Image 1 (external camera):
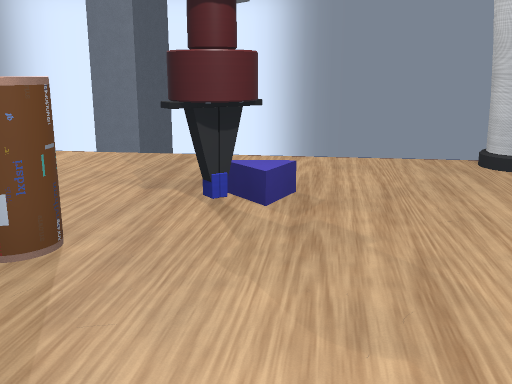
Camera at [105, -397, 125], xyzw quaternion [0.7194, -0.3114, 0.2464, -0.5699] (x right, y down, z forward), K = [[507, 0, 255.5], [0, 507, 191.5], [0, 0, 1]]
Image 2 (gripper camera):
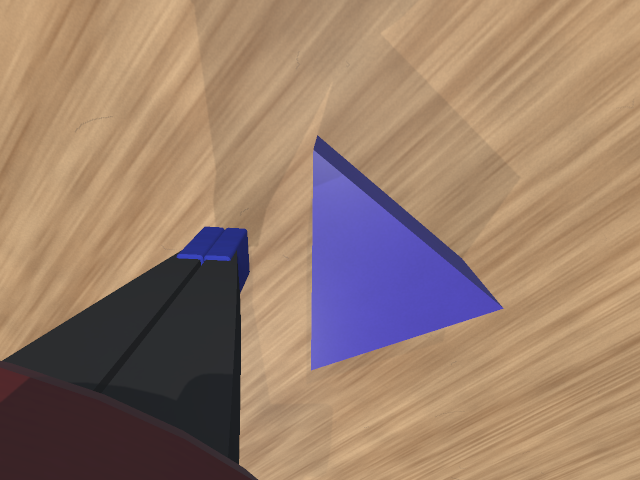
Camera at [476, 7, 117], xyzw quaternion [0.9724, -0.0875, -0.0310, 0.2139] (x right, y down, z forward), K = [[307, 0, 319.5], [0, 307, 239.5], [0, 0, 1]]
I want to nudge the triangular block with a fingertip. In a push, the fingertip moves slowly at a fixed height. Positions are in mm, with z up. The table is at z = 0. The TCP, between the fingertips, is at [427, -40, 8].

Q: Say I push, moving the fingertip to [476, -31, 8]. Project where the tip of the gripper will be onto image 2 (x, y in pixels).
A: [345, 208]

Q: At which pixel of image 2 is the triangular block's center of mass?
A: [370, 262]

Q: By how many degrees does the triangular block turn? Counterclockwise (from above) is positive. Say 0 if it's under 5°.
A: -23

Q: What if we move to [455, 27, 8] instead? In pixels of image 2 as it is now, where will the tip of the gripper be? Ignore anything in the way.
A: [245, 38]

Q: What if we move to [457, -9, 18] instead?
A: [277, 165]

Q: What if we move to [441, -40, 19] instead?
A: [253, 258]
